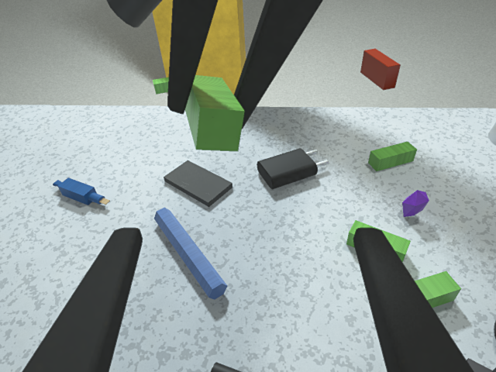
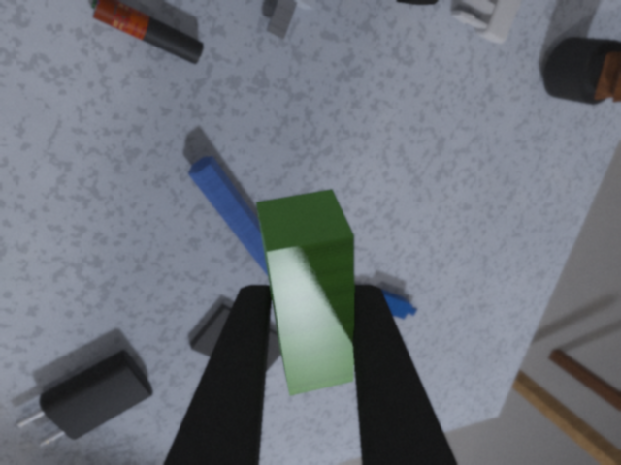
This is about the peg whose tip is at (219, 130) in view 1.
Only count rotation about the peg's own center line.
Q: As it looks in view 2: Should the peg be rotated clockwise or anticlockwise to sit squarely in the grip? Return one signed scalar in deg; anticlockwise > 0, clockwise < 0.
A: -12.4
